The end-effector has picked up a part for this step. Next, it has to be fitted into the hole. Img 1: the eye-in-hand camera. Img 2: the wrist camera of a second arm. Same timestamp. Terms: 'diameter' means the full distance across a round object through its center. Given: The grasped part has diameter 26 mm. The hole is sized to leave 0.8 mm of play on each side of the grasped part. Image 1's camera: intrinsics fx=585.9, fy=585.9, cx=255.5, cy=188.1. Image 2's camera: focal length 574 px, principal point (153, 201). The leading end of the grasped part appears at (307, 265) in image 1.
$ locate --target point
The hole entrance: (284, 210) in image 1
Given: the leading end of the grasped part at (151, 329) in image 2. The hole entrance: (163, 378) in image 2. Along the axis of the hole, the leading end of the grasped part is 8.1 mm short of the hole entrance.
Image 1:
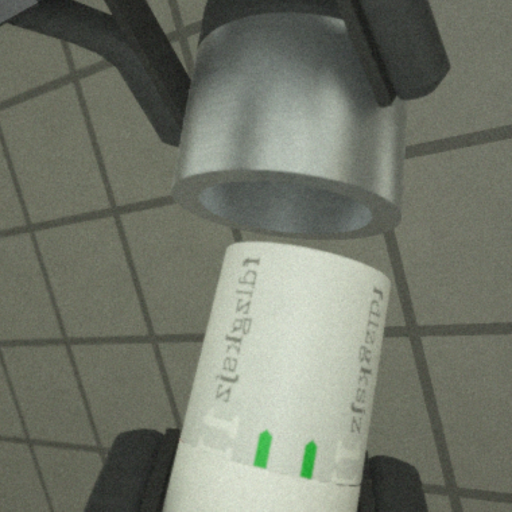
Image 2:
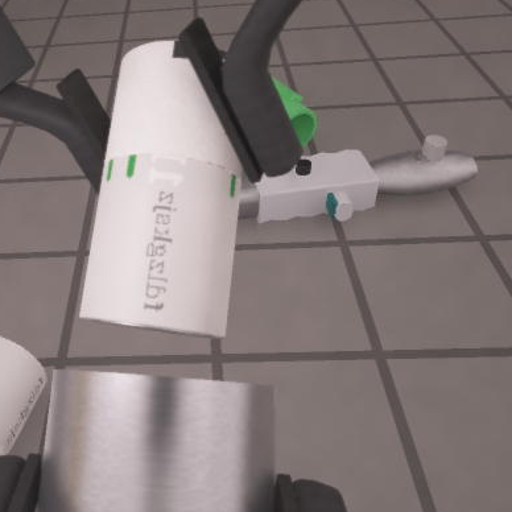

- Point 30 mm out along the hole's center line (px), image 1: (261, 409)
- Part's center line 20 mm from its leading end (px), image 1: (281, 397)
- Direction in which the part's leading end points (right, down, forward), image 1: [0.22, -0.92, 0.31]
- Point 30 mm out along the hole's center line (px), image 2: (174, 206)
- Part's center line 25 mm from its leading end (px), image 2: (169, 194)
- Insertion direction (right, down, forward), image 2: [-0.07, 0.95, -0.30]
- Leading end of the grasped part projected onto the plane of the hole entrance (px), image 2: (148, 377)
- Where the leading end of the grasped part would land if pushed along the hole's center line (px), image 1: (312, 216)

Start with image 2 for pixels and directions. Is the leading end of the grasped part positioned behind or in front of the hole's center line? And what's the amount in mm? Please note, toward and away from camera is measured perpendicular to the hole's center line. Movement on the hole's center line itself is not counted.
4 mm behind

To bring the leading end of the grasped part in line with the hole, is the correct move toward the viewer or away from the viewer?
Toward

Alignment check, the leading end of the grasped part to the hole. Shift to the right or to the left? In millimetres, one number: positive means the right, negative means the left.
3

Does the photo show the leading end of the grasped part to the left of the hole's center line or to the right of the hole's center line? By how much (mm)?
3 mm left

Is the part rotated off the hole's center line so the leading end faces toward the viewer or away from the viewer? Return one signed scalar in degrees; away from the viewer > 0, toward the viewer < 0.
4

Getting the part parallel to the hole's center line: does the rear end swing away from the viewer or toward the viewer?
Away
